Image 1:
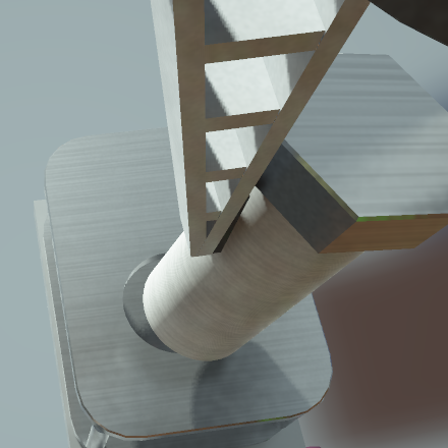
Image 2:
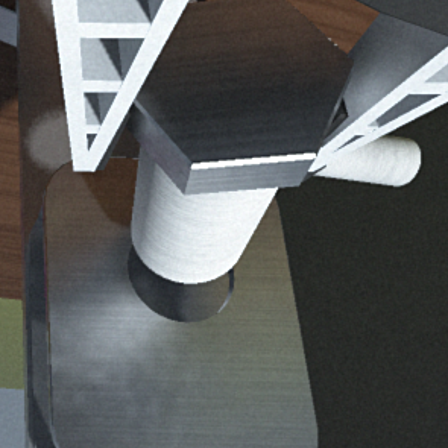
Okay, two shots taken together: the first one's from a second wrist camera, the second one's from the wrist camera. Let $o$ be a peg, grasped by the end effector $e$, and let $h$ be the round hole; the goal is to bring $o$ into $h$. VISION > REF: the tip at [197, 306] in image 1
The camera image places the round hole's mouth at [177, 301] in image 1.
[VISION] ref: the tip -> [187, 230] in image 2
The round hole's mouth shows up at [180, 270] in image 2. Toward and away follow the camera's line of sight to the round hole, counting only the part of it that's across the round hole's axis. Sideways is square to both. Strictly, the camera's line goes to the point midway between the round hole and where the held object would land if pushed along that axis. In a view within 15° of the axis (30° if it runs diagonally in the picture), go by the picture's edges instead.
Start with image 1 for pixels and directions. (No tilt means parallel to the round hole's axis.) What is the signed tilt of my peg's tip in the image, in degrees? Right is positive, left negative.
-9°
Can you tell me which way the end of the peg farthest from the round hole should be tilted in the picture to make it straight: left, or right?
Left
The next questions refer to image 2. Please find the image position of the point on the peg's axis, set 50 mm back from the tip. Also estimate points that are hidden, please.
[218, 133]
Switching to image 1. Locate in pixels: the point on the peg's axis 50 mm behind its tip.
[308, 195]
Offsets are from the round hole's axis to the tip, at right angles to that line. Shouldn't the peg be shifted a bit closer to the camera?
No
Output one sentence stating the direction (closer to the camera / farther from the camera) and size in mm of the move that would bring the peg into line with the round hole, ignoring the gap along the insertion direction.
Move it 4.2 mm farther from the camera.
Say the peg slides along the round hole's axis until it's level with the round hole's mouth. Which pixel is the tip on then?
[188, 323]
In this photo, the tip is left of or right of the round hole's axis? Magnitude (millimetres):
right, 5.0 mm
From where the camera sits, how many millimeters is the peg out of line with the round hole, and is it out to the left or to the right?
5.0 mm, to the right
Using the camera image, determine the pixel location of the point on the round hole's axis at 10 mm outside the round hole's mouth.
[184, 286]
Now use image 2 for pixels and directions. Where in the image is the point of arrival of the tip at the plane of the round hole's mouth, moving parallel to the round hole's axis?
[172, 247]
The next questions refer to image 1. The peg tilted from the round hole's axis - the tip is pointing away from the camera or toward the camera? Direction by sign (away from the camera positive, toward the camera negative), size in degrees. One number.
-8
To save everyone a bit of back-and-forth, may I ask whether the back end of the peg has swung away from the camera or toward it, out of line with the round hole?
Away
